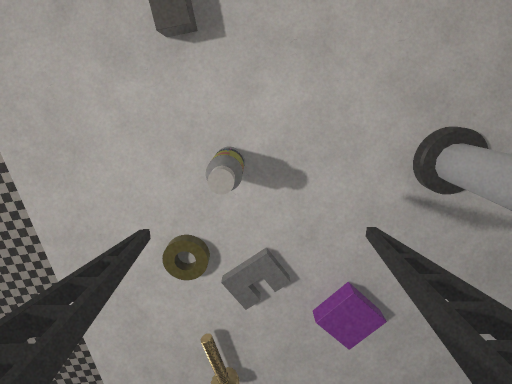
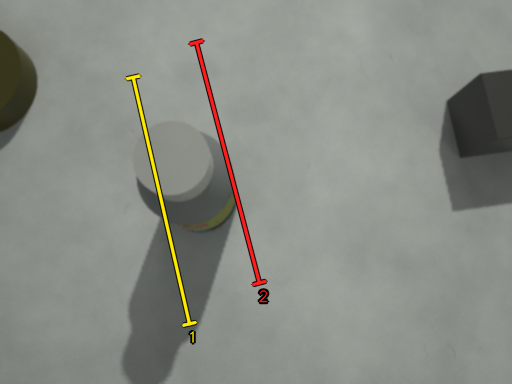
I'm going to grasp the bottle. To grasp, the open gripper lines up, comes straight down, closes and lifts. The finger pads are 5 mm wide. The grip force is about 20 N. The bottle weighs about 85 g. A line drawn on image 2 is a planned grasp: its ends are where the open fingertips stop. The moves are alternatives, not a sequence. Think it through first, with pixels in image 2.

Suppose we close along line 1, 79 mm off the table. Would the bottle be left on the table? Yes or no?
Open fingertips: (133, 77) and (189, 323)
Way in: clear.
The fingers overlap it by 22 mm from their tips.
They meet a corner or a slope.
That's too steep for friction to hold.
Answer: Yes

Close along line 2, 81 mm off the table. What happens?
Open fingertips: (196, 42) and (259, 282)
Way in: clear.
Between the pads: nothing. They close 2 mm to the side of it.
Answer: The fingers miss it, and close on air.
